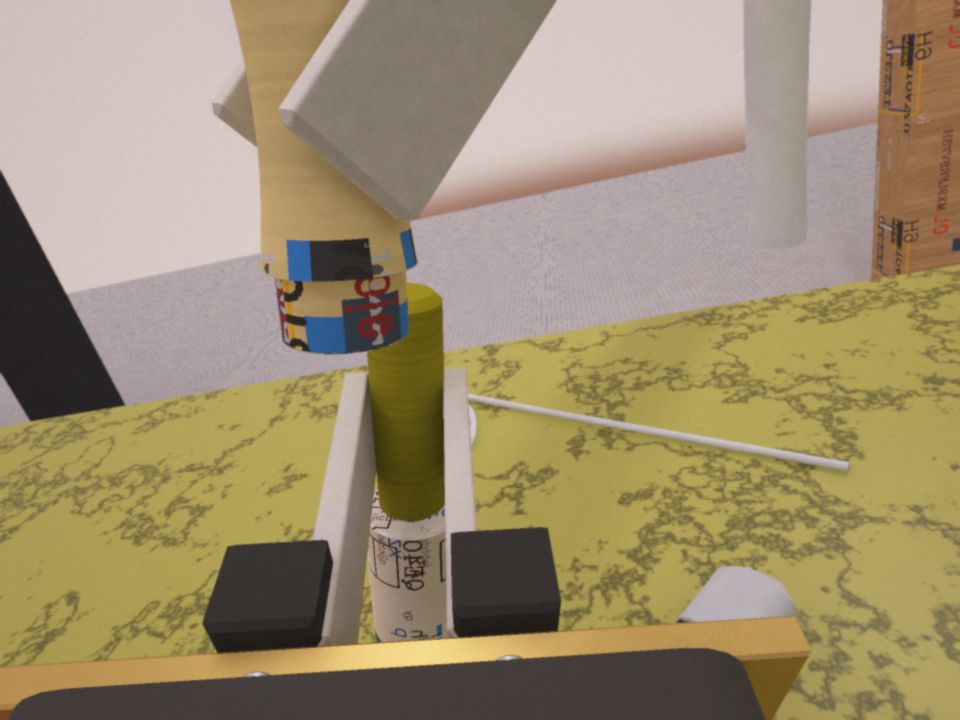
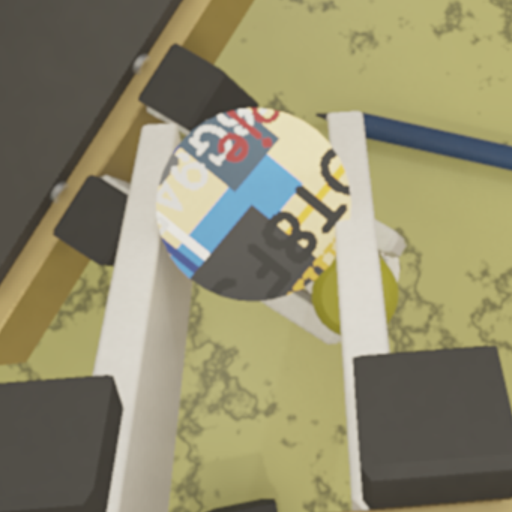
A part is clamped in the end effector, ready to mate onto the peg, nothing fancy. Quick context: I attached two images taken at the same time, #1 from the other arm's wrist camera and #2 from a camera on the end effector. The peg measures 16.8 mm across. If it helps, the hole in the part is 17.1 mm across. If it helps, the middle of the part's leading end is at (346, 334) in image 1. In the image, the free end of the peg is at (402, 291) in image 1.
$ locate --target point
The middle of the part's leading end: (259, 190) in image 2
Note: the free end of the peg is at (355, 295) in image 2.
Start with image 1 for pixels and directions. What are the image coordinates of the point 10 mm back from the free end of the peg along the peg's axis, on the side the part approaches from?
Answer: (400, 244)

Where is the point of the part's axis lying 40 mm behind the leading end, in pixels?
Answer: (324, 78)

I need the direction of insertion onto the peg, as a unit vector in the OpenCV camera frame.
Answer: [0.00, 0.91, 0.41]

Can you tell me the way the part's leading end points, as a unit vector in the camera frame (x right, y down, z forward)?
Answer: [0.01, 0.94, 0.34]

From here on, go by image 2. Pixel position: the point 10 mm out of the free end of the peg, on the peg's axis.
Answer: (356, 301)

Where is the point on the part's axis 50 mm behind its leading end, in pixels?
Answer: (255, 202)

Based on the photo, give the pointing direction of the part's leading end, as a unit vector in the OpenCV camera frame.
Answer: [-0.11, 0.04, 0.99]

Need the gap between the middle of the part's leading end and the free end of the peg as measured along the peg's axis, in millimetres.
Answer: 0.9 mm

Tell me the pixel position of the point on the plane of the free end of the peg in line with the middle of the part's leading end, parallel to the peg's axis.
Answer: (260, 190)

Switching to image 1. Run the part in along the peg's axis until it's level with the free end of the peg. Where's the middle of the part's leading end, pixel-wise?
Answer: (347, 339)

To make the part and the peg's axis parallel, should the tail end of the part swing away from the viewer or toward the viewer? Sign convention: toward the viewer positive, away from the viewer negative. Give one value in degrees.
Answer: 4.4

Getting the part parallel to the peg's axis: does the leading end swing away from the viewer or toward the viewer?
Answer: Away

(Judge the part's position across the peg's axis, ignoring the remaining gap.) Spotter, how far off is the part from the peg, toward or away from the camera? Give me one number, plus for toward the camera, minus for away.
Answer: +24.7 mm

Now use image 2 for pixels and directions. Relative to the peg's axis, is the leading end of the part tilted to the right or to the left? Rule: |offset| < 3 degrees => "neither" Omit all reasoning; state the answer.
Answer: Left
